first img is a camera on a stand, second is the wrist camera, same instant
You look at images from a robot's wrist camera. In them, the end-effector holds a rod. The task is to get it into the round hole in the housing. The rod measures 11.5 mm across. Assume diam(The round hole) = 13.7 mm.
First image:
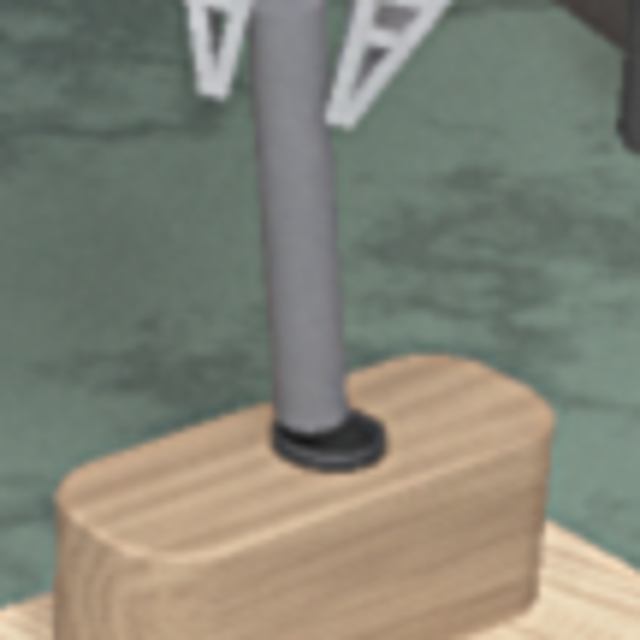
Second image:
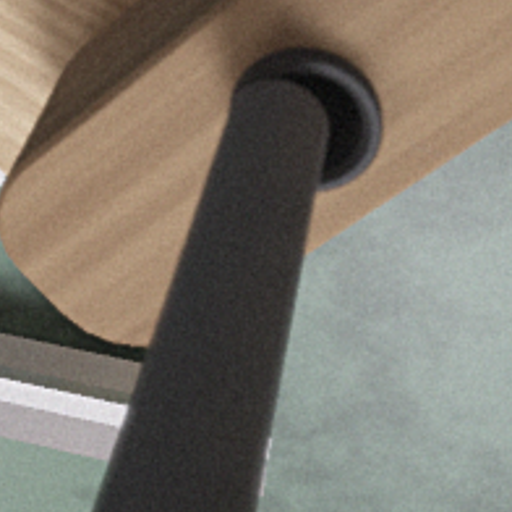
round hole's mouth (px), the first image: (329, 429)
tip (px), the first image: (311, 411)
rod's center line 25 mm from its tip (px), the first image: (302, 275)
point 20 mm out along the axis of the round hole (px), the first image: (336, 315)
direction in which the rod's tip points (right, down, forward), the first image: [0.17, 0.87, 0.46]
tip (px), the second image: (278, 122)
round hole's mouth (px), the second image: (304, 128)
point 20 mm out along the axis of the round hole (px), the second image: (298, 234)
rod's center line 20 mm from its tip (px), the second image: (246, 241)
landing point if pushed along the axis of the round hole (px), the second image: (279, 113)
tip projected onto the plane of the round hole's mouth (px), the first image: (310, 422)
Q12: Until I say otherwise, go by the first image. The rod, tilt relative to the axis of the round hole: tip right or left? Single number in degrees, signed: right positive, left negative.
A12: 6
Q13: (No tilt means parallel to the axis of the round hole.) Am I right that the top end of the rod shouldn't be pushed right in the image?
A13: No
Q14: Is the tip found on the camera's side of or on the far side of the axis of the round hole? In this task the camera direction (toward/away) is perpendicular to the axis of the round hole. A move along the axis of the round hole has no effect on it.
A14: far side
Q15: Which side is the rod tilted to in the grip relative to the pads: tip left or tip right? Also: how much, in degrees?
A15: 17° right
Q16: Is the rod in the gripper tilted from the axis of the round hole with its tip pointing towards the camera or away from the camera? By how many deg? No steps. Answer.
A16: 5° away
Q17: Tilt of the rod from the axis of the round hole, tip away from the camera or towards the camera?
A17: away
